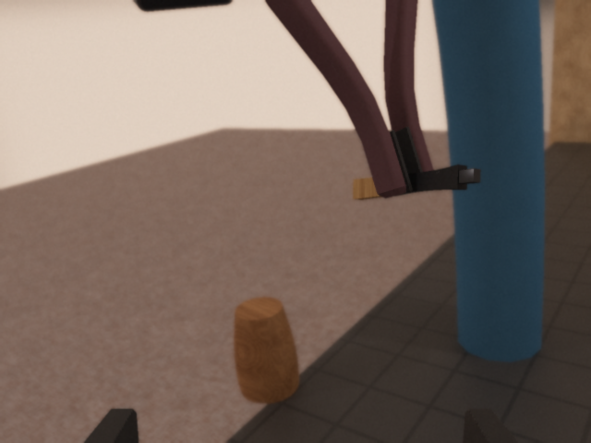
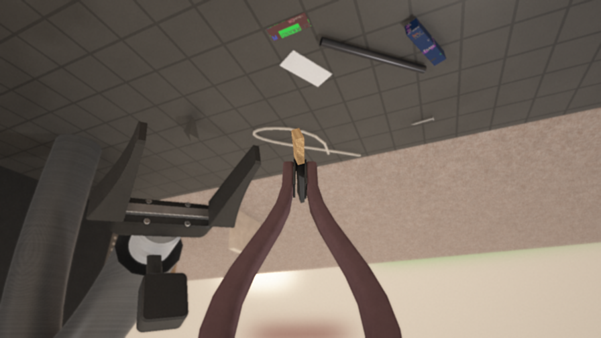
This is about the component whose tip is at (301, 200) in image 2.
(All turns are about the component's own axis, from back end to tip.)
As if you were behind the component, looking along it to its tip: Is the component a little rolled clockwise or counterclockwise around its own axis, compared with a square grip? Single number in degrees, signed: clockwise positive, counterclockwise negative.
-18
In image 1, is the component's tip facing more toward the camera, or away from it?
Toward
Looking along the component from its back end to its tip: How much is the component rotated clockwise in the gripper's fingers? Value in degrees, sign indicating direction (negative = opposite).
-18
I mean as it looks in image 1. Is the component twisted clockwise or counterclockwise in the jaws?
Clockwise
